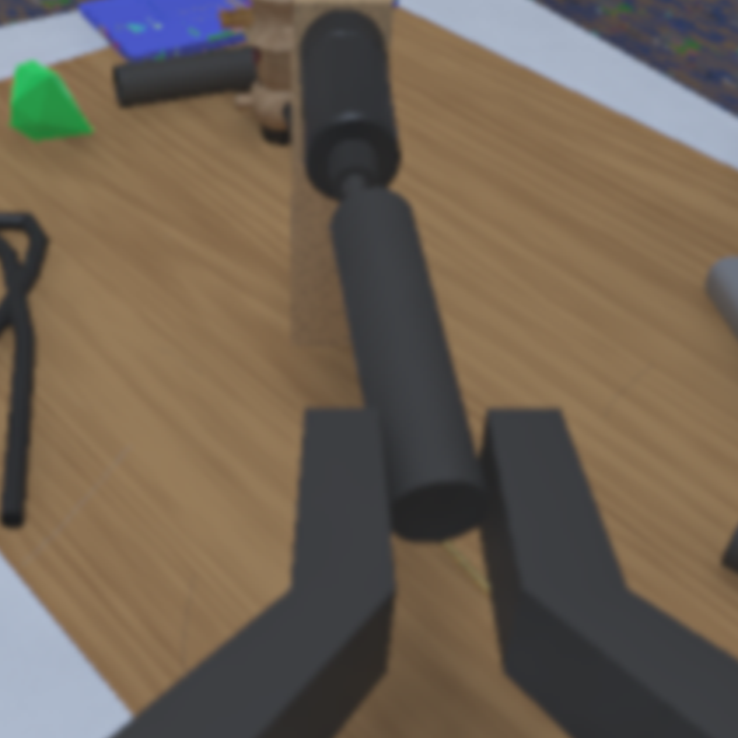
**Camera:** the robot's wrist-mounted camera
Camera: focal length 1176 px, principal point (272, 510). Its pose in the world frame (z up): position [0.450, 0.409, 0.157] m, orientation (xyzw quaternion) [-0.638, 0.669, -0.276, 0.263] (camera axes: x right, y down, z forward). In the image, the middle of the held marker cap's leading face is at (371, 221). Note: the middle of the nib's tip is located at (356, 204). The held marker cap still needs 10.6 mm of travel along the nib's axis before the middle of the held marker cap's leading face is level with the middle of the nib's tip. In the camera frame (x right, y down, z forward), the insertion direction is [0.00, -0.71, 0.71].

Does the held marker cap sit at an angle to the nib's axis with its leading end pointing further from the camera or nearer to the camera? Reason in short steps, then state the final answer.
If it were straight, the held marker cap would be seen about 32° from end-on
It's seen about 40° from end-on
Its back end leans 40 - 32 = 8° further from the camera, so its leading end points nearer to the camera
Answer: Nearer
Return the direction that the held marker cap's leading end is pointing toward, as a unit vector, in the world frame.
[0.99, 0.05, 0.13]
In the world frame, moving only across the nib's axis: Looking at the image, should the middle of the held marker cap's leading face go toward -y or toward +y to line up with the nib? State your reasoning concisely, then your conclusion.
Move to the right ≈ -1.9 mm, along [-0.05, -0.99, 0.14]
Move further from the camera ≈ 3.1 mm, along [-0.01, -0.14, -0.99]
y: -1.9 × -0.99 + 3.1 × -0.14 = 1.4 mm
Answer: +y
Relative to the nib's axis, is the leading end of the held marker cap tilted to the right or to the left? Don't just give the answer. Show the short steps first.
Leading end at (371, 221)
50 mm back along its center line: (433, 491)
If it were straight, that would be at (397, 455)
The difference has a component of 33.1 px to the right
At about 8.61 px/mm, that's 33.1 / 8.61 = 3.8 mm
Its back end leans asin(3.8 / 50) = 4° that way, so its leading end points to the left
Answer: Left
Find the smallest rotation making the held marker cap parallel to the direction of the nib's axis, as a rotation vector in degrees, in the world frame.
[0, 7, -6]
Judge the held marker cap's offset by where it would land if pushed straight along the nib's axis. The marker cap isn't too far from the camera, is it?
No, it isn't.
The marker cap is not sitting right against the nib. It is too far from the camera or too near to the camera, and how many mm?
Too near to the camera, by 3.1 mm.
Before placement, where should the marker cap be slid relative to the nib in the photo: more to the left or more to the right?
It should be slid more to the left.
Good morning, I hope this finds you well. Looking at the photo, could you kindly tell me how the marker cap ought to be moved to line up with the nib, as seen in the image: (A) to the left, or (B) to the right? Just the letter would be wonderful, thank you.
A
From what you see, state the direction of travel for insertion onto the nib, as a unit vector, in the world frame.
[1.00, -0.05, 0.00]
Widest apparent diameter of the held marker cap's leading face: 86 px
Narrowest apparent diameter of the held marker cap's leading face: 66 px
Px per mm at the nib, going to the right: 6.6
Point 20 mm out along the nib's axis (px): (363, 278)
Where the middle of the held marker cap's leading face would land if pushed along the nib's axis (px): (367, 184)
